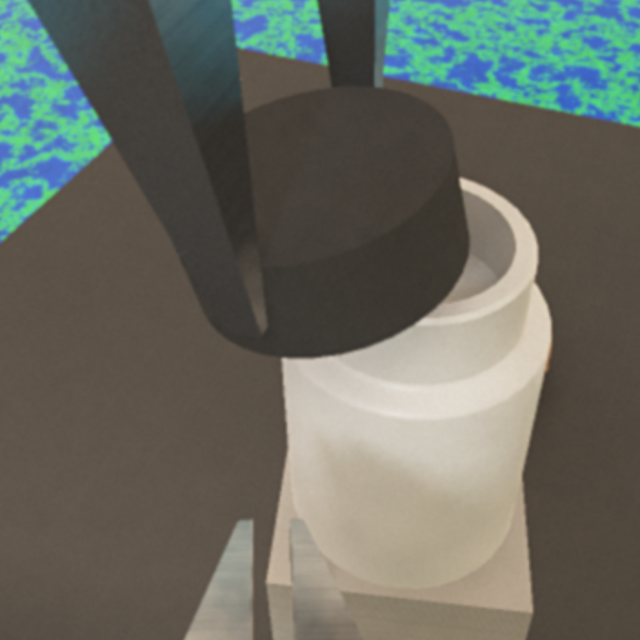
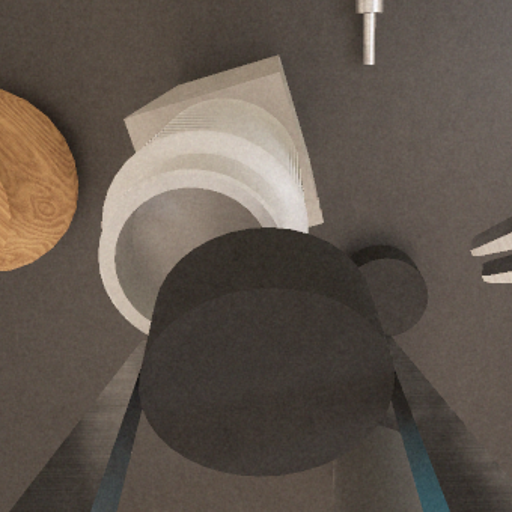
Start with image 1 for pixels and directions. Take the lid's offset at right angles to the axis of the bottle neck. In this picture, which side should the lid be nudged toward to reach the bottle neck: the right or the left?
It should be nudged toward the right.
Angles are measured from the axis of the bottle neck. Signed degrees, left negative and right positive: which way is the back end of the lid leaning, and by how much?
-12.1°
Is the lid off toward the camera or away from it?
toward
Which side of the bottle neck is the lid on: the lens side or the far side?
the lens side
